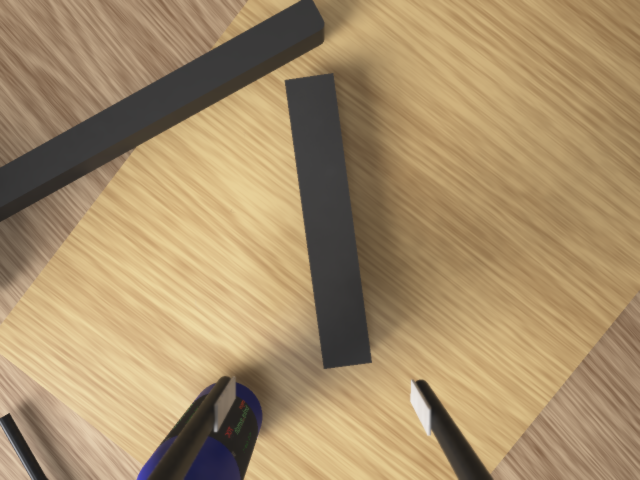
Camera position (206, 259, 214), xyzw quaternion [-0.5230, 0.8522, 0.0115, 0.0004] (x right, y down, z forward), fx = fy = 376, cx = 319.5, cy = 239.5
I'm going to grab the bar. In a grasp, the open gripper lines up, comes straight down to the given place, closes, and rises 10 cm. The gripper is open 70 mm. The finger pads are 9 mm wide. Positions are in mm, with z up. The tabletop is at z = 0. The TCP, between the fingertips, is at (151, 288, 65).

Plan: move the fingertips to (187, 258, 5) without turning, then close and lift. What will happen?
It's held firmly, and lifts cleanly.

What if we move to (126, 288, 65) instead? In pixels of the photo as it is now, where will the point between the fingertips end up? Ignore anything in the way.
(350, 443)

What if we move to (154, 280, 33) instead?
(335, 347)
